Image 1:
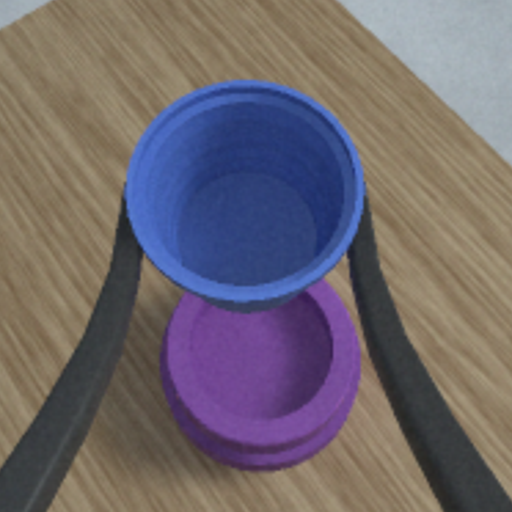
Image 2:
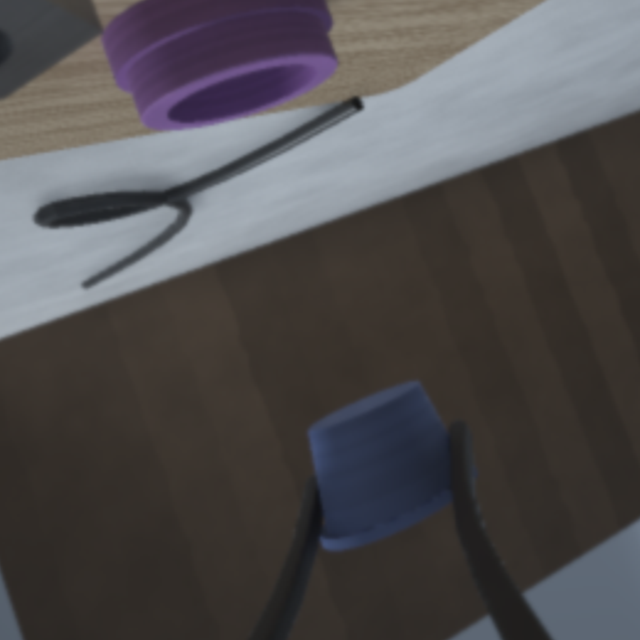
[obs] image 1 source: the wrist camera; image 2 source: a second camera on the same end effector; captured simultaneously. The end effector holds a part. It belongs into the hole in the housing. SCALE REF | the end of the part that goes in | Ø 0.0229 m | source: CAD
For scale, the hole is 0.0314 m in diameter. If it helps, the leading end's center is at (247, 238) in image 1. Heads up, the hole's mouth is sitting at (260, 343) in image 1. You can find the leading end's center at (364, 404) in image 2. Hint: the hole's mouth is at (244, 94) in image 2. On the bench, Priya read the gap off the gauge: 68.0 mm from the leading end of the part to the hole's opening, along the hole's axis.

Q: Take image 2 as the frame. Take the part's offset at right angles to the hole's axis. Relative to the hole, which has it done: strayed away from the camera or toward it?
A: toward
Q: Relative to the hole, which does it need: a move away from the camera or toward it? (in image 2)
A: away
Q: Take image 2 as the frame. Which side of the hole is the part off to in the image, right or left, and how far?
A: Right, 1.0 mm
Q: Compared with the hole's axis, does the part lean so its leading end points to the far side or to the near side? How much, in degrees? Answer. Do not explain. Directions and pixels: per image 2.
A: Far side, 3°
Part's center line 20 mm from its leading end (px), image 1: (244, 184)
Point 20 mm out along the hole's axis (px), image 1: (261, 313)
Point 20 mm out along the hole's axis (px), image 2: (277, 183)
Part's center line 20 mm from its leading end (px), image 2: (400, 503)
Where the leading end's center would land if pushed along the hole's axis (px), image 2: (247, 87)
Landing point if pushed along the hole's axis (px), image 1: (248, 365)
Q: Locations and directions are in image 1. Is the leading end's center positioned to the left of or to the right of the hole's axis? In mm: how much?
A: Left, 2.5 mm
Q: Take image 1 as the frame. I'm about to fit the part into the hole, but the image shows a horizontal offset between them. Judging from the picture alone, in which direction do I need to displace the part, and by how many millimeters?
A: Right, 2.5 mm.
